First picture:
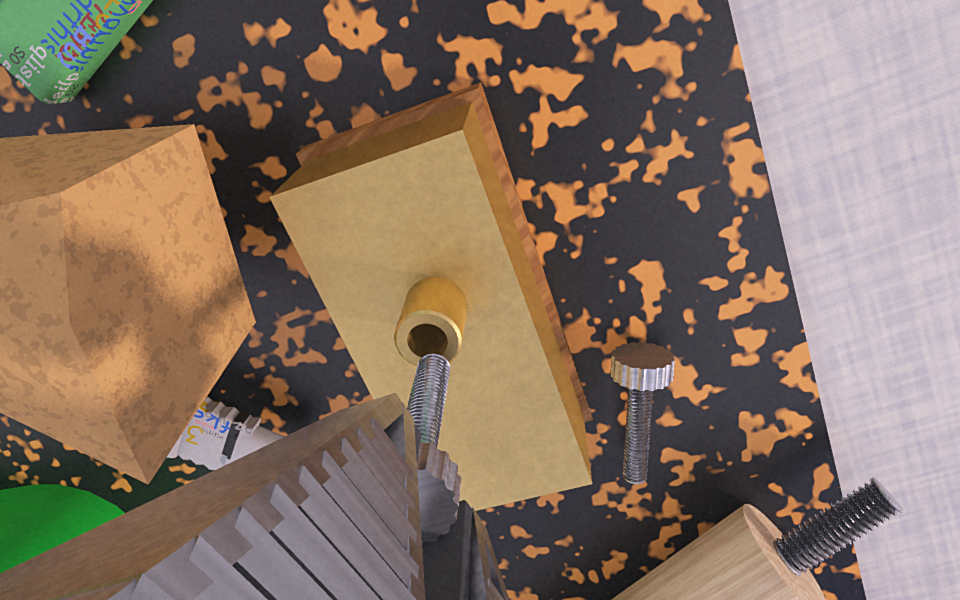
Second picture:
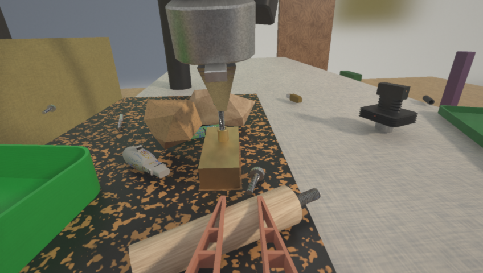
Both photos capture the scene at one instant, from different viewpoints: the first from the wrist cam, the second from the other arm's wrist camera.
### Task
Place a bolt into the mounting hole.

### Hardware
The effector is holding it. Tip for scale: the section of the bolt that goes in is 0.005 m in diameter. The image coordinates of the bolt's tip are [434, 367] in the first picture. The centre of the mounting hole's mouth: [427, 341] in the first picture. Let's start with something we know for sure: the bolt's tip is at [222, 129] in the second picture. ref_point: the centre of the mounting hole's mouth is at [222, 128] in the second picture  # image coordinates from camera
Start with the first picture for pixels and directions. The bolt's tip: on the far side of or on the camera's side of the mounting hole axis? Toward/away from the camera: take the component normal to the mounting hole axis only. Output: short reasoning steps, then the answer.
The first picture: leading end at [434, 367], mounting hole at [427, 341]
The second picture: leading end at [222, 129], mounting hole at [222, 128]
Let g be the gap along the axis, d the offset away from the first picture's camera, and s the offset to the right in the first picture
s ≈ 1.8 mm
In the first picture it looks 3.4 mm out along the axis: 0.52 g + 0.85 d - 0.01 s = 3.4
In the second picture it looks -0.6 mm out along the axis: 0.89 g - 0.36 d - 0.27 s = -0.6
Solving: g = 1.2 mm, d = 3.3 mm
Final answer: Far side

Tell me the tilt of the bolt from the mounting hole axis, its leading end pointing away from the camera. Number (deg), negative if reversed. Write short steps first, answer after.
If it were straight, the bolt would be seen about 34° from end-on
It's seen about 34° from end-on
Its back end leans 34 - 34 = 0°
Final answer: 0
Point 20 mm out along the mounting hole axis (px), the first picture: [406, 426]
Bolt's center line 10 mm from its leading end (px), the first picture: [425, 407]
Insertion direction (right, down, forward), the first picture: [0.05, -0.46, 0.89]
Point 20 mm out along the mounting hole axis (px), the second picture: [221, 107]
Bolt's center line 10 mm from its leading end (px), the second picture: [221, 118]
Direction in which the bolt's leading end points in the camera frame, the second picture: [0.02, 0.87, 0.49]
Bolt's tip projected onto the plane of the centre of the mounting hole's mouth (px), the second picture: [222, 130]
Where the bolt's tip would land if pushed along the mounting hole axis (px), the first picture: [435, 362]

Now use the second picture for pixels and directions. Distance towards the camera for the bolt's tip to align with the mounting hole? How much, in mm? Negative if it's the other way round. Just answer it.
-3.8
